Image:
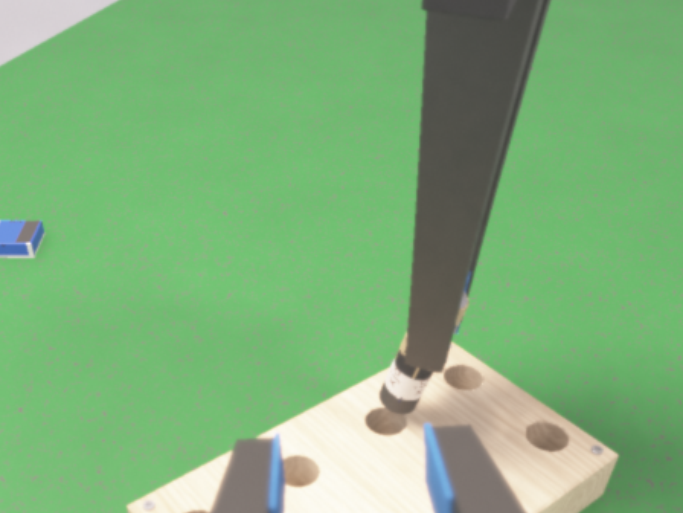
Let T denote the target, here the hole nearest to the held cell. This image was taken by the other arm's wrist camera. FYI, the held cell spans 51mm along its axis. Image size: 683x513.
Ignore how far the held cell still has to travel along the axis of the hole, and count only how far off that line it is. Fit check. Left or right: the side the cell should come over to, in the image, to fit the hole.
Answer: Left
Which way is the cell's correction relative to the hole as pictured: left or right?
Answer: Left
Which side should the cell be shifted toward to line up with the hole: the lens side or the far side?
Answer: the lens side
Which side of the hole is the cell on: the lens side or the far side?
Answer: the far side
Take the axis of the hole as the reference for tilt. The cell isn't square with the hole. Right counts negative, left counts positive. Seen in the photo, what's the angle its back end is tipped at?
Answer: -14°
